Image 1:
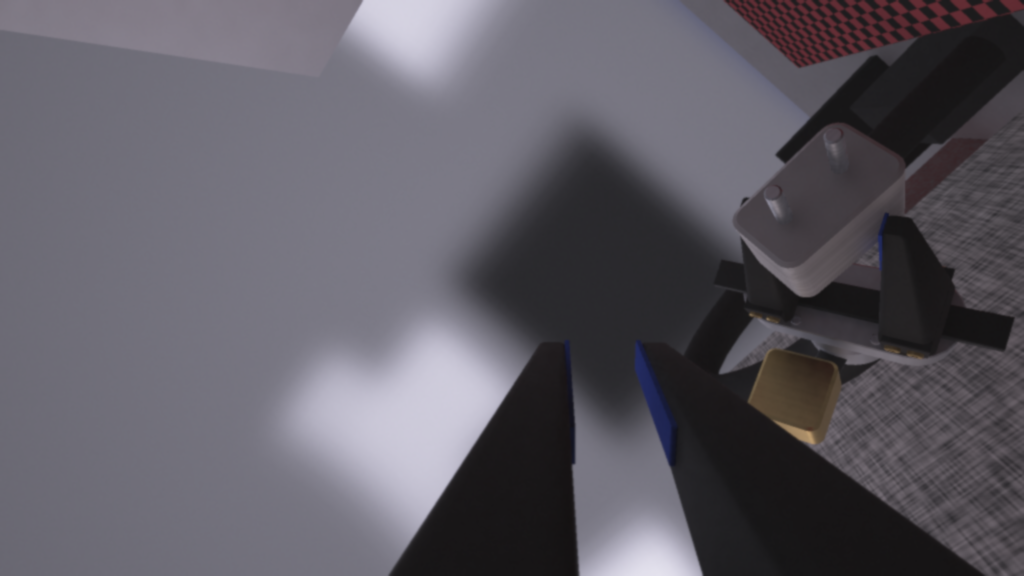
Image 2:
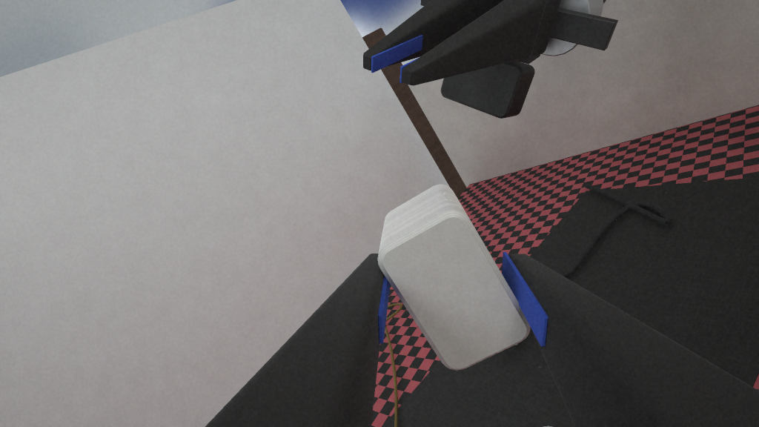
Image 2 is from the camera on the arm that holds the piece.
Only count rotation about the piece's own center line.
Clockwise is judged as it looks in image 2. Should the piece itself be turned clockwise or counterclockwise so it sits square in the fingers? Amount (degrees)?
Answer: clockwise, 30°
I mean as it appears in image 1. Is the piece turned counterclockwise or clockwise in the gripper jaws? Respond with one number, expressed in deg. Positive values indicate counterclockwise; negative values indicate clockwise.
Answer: -30
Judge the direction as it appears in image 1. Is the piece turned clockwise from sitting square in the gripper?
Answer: yes
